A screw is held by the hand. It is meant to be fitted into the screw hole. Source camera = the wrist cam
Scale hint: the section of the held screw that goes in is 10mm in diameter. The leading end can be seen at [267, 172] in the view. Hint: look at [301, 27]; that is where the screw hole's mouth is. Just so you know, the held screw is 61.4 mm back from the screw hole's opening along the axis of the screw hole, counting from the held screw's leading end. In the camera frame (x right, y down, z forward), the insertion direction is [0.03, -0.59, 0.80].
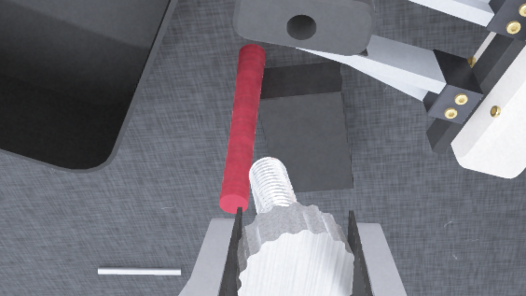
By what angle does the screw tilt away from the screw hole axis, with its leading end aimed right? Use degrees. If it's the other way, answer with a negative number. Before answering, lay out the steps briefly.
Leading end at [267, 172]
30 mm back along its center line: [286, 240]
If it were straight, that would be at [260, 273]
The difference has a component of 25.1 px right
At about 4.54 px/mm, that's 25.1 / 4.54 = 5.5 mm
Its rear end leans asin(5.5 / 30) = 11° that way, so its leading end points left
Answer: -11
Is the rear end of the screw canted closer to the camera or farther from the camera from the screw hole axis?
Closer
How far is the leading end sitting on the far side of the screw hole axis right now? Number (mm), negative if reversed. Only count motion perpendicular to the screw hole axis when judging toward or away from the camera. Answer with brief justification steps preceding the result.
Leading end at [267, 172], screw hole at [301, 27]
Gap along the axis ≈ 61.4 mm
Pushed straight in, it lands at [275, 40]
Its miss has a component of 13.6 px farther from the camera
Scale that way ≈ 2.4 px/mm
Offset = 13.6 / 2.4 = 5.7 mm
Answer: 5.7
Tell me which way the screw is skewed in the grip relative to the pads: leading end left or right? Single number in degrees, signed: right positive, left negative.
-11
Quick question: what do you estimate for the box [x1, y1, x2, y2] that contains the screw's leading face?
[249, 156, 285, 188]
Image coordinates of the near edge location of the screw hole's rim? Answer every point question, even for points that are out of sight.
[302, 14]
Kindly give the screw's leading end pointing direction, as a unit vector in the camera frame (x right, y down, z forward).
[-0.16, -0.31, 0.94]
